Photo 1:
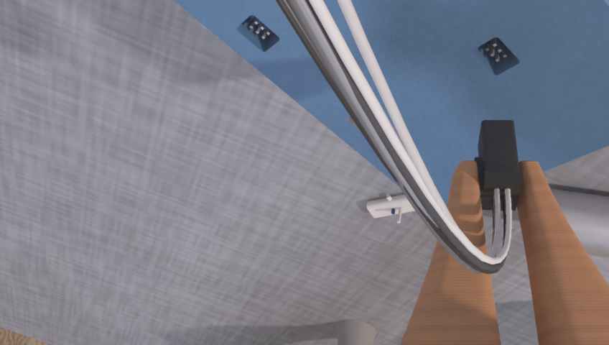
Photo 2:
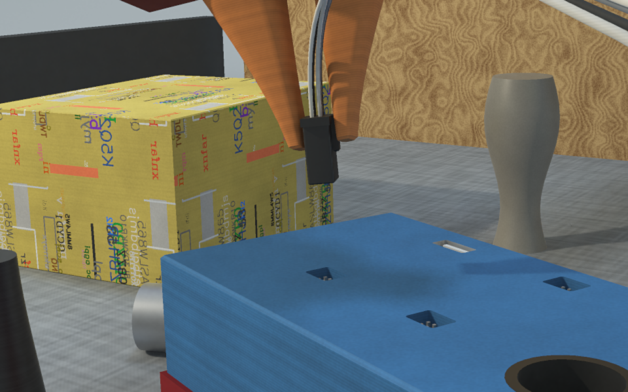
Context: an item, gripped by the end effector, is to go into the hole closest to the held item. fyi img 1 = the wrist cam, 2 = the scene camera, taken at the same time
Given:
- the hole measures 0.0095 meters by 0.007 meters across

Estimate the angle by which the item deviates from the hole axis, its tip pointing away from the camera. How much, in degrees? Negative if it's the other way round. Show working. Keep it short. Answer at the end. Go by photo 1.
Tip at (495, 133)
10 mm back along its center line: (498, 171)
If it were straight, that would be at (494, 168)
The difference has a component of 2.8 px further from the camera
At about 3.31 px/mm, that's 2.8 / 3.31 = 0.8 mm
Its rear end leans asin(0.8 / 10) = 5° that way, so its tip points nearer to the camera
=> -5

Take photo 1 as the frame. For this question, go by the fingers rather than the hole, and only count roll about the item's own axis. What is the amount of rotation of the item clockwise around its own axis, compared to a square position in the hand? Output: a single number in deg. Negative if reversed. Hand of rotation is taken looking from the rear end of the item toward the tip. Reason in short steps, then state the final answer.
Across its tip, its midline runs from (479, 133) to (511, 133)
Square in the fingers, that would run from (479, 131) to (510, 134)
So it's rolled about 8° anticlockwise
=> -8

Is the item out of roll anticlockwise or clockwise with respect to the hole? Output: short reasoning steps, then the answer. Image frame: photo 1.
Across its tip, its midline runs from (479, 133) to (511, 133)
Matched to the hole, that would run from (482, 139) to (508, 126)
So it's rolled about 41° clockwise
=> Clockwise

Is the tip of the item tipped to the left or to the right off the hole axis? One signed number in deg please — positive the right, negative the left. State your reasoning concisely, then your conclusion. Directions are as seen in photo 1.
Tip at (495, 133)
10 mm back along its center line: (498, 171)
If it were straight, that would be at (494, 168)
The difference has a component of 4.1 px to the right
At about 5.2 px/mm, that's 4.1 / 5.2 = 0.8 mm
Its rear end leans asin(0.8 / 10) = 5° that way, so its tip points to the left
=> -5

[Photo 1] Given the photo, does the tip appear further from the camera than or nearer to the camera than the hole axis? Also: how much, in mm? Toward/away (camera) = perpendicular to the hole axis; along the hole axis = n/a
Further, 2.4 mm

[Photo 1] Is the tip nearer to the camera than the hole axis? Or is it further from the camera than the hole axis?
Further

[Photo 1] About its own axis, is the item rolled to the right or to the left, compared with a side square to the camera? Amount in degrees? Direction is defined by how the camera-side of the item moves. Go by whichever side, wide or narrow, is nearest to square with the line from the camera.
Right, 10°
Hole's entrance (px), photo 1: (495, 56)
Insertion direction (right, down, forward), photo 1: [0.21, -0.75, 0.63]
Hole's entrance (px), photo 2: (326, 273)
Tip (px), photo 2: (323, 181)
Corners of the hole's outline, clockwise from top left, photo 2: (304, 271), (327, 266), (349, 275), (325, 281)
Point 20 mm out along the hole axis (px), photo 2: (324, 194)
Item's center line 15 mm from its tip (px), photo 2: (317, 120)
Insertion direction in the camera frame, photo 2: [0.03, 0.97, 0.22]
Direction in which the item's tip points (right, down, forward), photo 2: [0.10, 0.99, 0.13]
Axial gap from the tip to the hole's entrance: 22.7 mm
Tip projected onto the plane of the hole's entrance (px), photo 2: (326, 270)
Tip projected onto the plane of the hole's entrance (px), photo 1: (496, 64)
